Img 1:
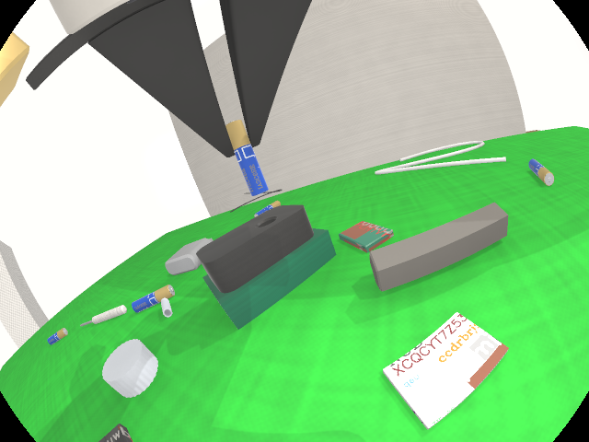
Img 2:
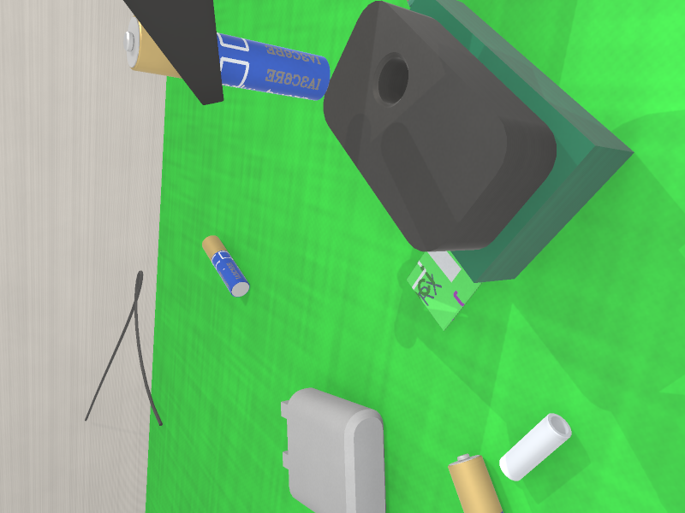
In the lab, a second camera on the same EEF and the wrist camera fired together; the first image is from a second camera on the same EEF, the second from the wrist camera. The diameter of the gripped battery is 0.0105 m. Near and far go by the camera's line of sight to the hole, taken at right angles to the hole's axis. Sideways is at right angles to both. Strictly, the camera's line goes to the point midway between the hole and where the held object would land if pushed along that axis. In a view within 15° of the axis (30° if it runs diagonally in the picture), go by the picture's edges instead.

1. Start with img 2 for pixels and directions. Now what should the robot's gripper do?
Shift the gripped battery 3 mm up in the image and 9 mm closer to the camera. Then push it straight in.
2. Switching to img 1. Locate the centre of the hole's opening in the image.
(266, 221)
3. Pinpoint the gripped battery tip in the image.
(260, 193)
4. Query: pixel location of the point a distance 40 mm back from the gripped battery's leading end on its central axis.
(235, 129)
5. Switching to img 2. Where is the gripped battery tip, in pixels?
(319, 78)
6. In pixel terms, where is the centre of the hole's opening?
(389, 80)
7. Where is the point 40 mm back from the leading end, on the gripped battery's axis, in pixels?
(153, 46)
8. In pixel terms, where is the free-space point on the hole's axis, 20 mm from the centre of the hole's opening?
(323, 65)
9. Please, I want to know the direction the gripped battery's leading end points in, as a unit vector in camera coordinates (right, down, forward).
[0.81, -0.03, 0.58]
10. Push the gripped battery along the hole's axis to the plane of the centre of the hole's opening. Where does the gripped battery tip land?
(366, 88)
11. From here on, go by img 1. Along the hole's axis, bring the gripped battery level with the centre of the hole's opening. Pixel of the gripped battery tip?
(270, 216)
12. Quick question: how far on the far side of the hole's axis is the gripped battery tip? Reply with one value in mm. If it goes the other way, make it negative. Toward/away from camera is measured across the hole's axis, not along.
+9
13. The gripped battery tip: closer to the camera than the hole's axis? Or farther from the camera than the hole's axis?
farther
